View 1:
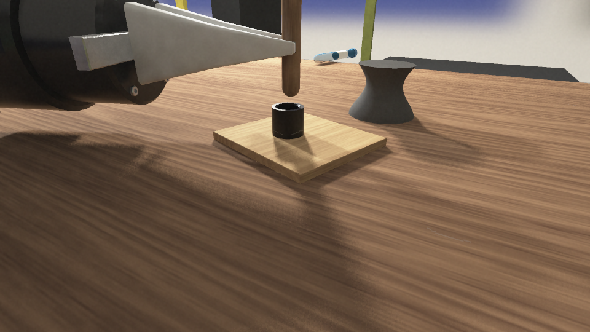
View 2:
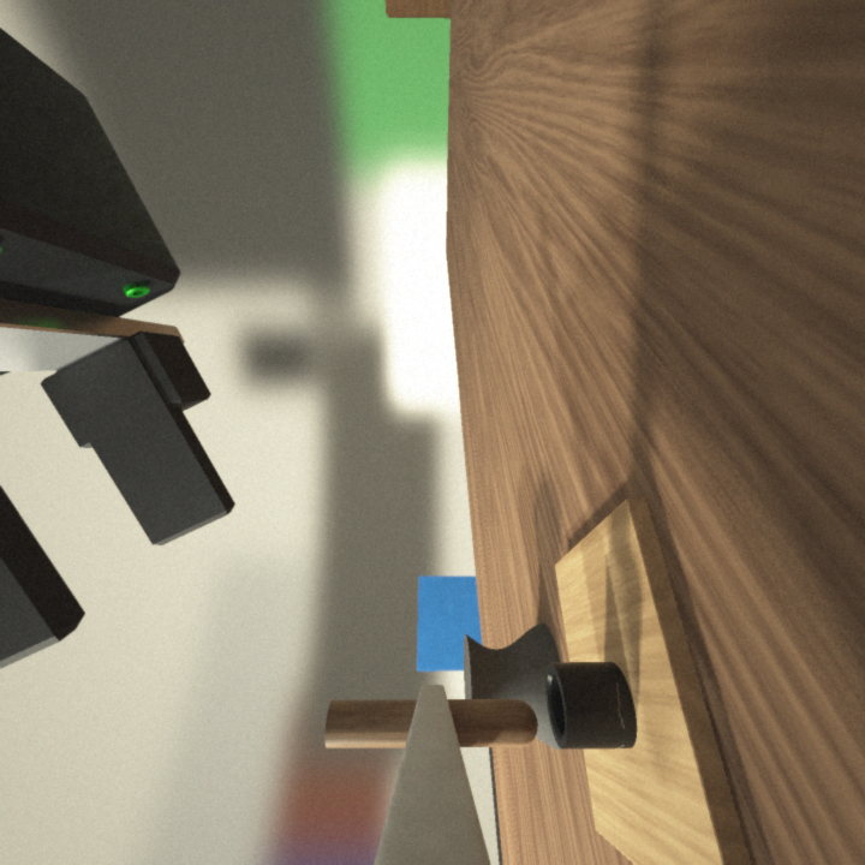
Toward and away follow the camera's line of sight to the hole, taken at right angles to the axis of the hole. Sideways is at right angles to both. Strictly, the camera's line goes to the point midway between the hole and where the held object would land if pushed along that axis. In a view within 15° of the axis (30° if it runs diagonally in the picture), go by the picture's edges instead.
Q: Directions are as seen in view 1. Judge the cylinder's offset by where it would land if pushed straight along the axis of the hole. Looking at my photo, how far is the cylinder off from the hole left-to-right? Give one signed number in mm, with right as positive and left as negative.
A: +2 mm

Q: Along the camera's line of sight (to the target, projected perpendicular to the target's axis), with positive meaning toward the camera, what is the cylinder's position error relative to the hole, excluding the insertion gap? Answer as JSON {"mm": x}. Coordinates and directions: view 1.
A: {"mm": -7}

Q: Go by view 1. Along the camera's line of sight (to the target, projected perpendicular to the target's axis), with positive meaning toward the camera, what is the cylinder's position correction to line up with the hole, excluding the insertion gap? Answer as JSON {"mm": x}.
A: {"mm": 7}
